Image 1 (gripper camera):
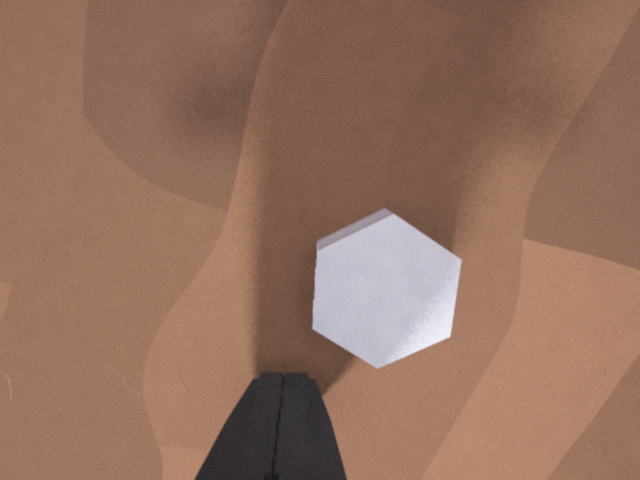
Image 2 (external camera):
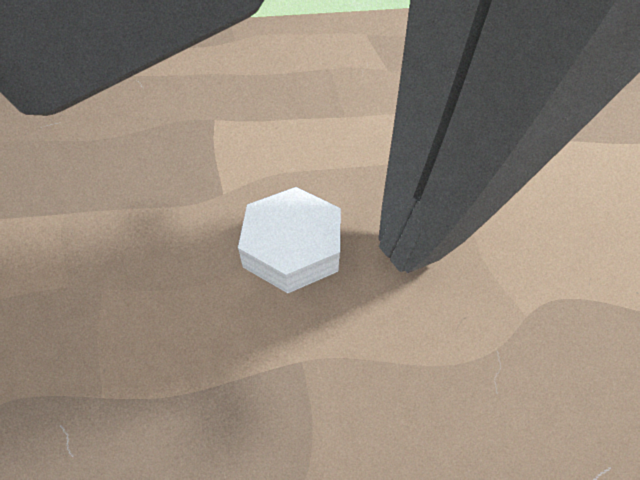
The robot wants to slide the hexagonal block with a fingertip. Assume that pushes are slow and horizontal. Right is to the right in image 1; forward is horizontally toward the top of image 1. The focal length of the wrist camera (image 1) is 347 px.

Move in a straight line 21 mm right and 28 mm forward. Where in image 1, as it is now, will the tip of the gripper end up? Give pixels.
[351, 316]

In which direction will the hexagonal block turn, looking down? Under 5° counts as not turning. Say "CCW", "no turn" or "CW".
no turn

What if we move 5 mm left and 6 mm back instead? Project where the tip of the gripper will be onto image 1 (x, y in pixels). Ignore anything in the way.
[269, 412]

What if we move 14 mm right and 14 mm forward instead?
[329, 357]

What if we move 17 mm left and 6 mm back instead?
[234, 412]

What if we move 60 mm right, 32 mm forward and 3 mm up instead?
[481, 308]
